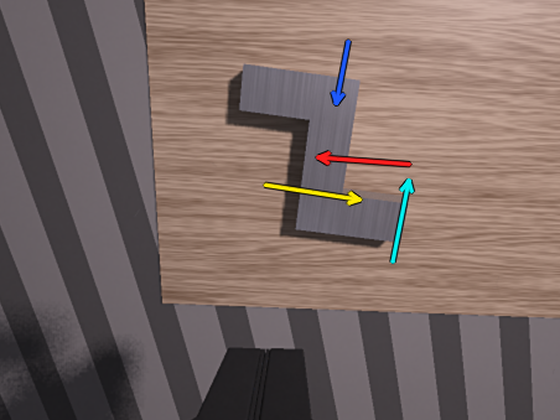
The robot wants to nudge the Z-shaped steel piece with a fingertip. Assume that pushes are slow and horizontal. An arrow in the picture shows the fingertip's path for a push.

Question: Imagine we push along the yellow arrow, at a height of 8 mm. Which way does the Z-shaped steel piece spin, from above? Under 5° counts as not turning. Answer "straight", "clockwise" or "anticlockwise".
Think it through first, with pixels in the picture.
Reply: The push goes from (265, 184) to (359, 199).
In the picture, it goes mostly right.
The center of mass is at (325, 155).
The push's line passes below the center of mass.
Pushing right, below the center of mass, turns it counterclockwise.
Answer: anticlockwise
